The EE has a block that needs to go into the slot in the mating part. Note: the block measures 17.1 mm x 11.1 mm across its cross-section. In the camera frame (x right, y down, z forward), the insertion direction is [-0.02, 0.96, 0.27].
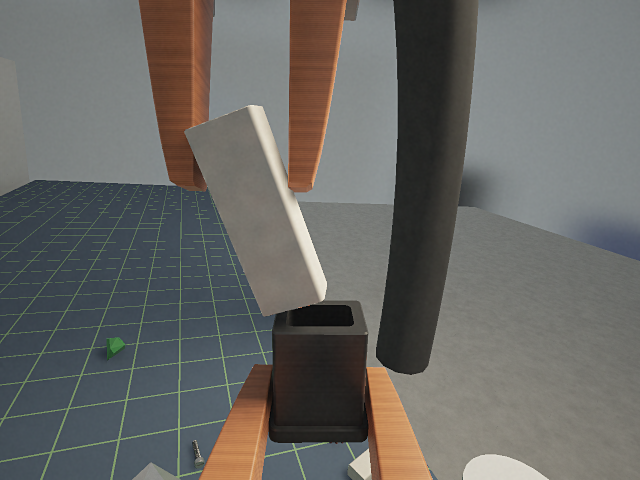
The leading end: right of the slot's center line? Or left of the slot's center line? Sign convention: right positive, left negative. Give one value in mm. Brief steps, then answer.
Leading end at [295, 299], slot at [319, 315]
Gap along the axis ≈ 4.6 mm
Pushed straight in, it lands at [295, 315]
Its miss has a component of 23.9 px left
Scale that way ≈ 3.71 px/mm
Offset = 23.9 / 3.71 = 6.4 mm
Answer: -6.4
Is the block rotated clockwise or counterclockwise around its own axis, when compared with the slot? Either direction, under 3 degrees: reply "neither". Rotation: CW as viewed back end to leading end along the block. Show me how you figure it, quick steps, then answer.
Across its leading end, its midline runs from [266, 307] to [326, 291]
Matched to the slot, that would run from [265, 309] to [326, 289]
So it's rolled about 7° clockwise
Answer: Clockwise
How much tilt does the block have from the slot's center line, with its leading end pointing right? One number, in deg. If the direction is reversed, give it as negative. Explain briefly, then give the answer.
Leading end at [295, 299]
30 mm back along its center line: [254, 193]
If it were straight, that would be at [295, 187]
The difference has a component of 41.9 px left
At about 4.12 px/mm, that's 41.9 / 4.12 = 10.2 mm
Its back end leans asin(10.2 / 30) = 20° that way, so its leading end points right
Answer: 20
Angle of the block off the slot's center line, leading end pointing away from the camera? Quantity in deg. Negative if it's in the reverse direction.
-1
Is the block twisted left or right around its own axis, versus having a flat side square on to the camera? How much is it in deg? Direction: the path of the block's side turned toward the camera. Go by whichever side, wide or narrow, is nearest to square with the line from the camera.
19 degrees left
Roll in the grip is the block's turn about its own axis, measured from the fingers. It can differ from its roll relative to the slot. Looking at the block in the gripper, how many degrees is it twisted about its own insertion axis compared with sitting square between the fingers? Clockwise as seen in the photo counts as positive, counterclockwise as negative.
7°
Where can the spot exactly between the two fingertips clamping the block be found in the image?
[245, 189]
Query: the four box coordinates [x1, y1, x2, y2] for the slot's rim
[285, 304, 354, 326]
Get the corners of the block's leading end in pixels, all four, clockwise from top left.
[271, 297], [327, 282], [324, 301], [261, 318]
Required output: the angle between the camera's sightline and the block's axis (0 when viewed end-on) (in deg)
67
